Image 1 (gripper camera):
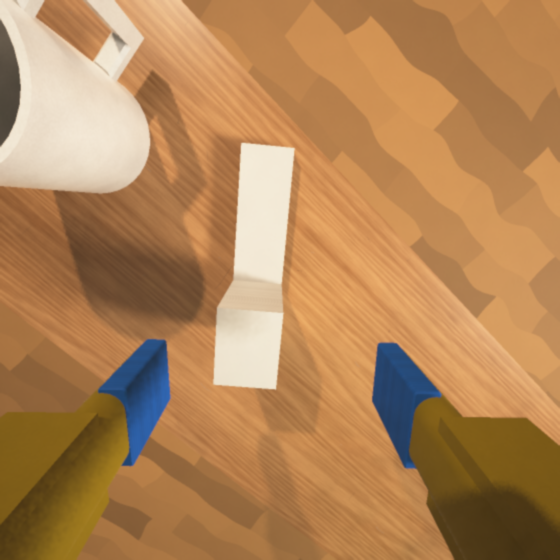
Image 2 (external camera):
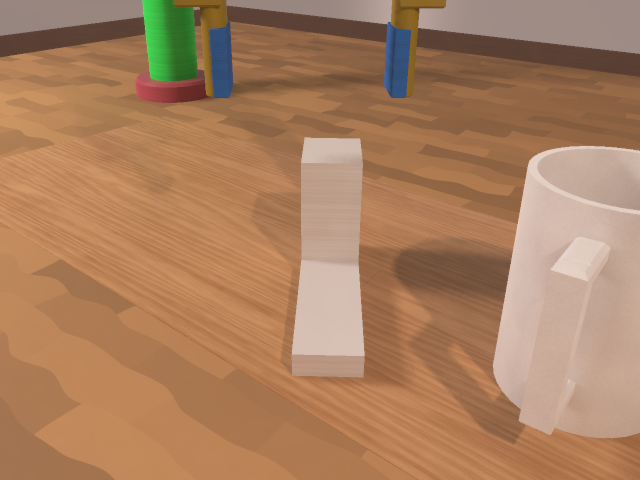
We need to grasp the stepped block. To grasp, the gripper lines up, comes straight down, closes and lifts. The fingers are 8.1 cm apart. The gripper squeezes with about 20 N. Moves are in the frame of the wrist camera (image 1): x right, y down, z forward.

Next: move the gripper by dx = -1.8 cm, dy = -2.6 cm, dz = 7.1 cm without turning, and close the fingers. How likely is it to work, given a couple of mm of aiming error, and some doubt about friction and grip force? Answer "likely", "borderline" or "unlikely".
likely
